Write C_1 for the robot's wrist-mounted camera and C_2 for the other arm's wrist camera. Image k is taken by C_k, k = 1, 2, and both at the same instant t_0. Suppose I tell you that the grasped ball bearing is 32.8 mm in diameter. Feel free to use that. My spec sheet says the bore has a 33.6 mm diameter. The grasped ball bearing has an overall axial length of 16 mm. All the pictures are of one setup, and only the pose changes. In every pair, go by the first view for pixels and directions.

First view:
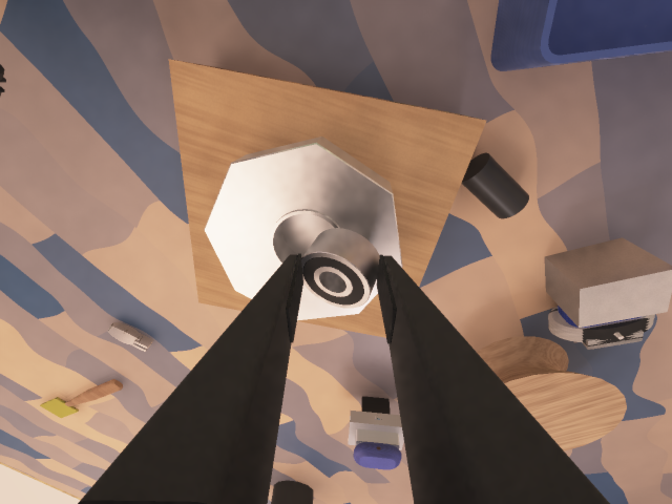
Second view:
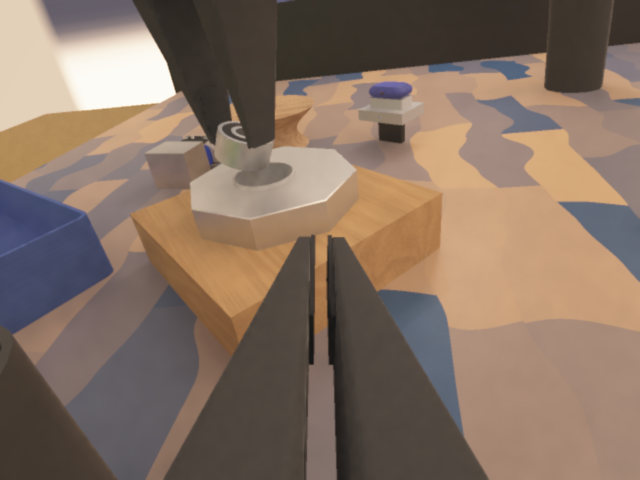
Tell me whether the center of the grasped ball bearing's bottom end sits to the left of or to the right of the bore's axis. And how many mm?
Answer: 19 mm right
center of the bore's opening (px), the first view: (307, 246)
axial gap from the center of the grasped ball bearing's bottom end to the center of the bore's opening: 6 mm

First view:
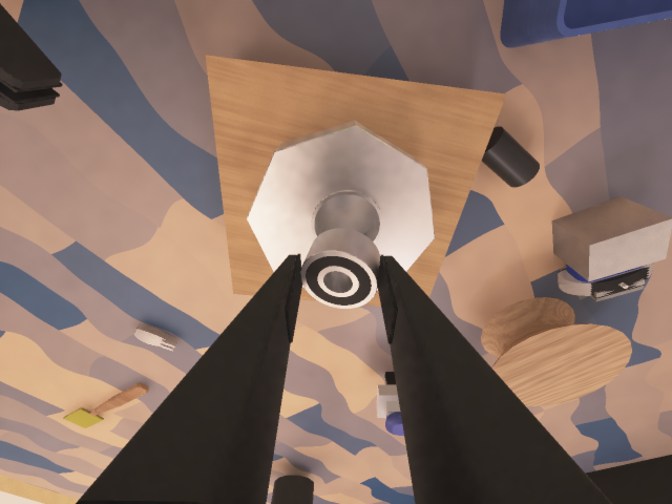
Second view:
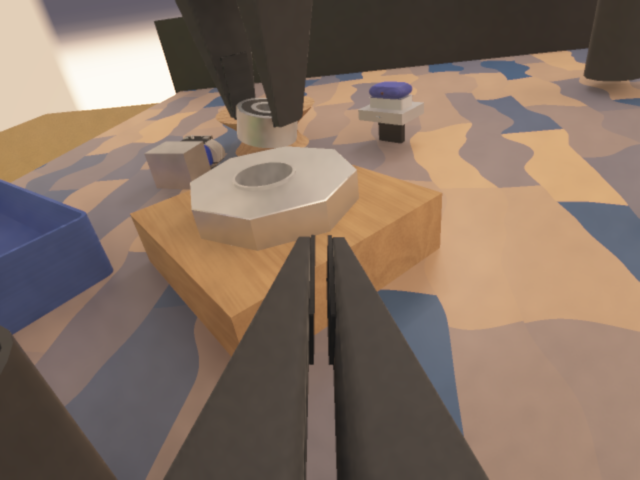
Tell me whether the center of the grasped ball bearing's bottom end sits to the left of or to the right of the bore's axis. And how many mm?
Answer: 2 mm left
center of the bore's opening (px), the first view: (347, 225)
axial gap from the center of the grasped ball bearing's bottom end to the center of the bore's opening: 20 mm

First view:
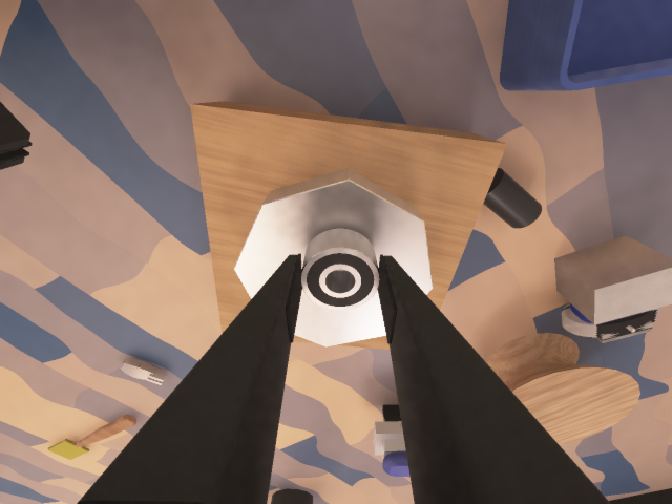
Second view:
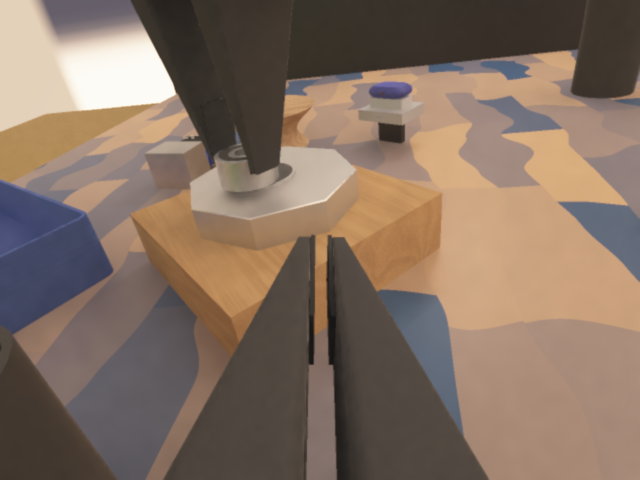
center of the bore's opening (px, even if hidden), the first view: (340, 276)
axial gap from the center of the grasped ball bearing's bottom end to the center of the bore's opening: 1 mm

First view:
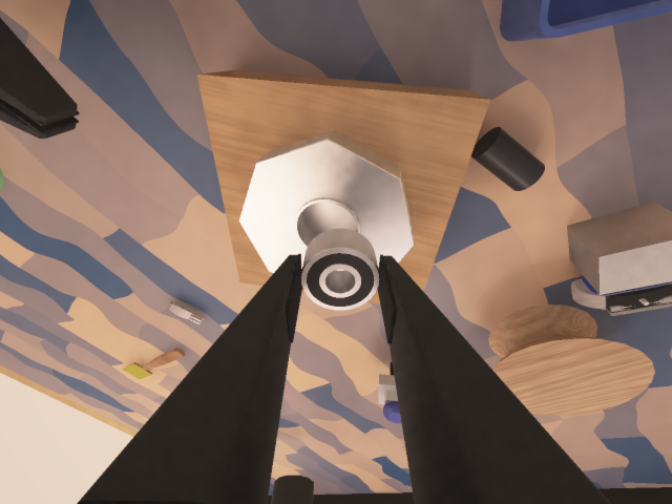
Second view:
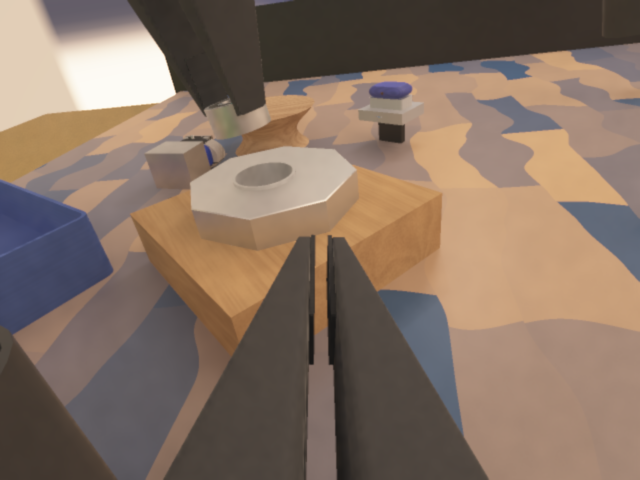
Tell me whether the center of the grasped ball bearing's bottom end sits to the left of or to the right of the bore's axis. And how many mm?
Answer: 10 mm right
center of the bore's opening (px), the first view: (327, 230)
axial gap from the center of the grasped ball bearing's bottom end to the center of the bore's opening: 25 mm
